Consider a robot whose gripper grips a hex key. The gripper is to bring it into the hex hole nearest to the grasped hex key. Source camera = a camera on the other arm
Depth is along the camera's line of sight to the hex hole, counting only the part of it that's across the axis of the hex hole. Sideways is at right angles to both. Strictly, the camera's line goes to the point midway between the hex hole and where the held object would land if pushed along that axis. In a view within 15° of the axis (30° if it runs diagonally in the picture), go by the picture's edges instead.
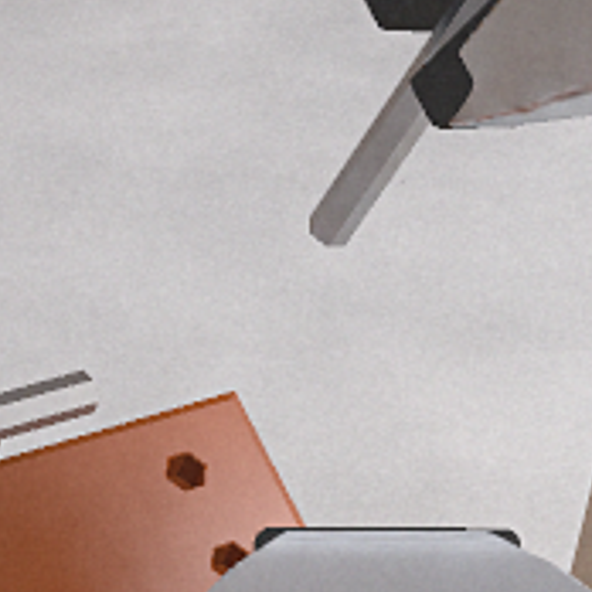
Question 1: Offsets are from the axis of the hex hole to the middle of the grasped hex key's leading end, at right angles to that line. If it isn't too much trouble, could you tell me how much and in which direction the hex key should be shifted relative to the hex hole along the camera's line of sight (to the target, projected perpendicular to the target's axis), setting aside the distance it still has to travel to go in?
2.1 mm toward the camera
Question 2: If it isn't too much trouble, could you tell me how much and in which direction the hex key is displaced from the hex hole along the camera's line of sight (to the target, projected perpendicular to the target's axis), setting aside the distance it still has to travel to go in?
2.1 mm away from the camera
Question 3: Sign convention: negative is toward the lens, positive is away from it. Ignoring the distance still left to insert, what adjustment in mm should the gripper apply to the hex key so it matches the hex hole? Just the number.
-2.1
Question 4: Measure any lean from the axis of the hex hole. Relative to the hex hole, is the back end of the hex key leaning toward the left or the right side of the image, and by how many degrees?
Toward the right side, 5.6 degrees
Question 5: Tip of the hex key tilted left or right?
Left
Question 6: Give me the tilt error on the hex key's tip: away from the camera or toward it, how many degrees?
Toward the camera, 15.4°
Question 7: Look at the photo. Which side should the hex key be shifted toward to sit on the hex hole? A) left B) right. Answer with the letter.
A
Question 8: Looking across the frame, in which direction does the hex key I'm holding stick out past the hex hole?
To the right.
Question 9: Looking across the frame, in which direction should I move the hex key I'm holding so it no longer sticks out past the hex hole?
To the left.
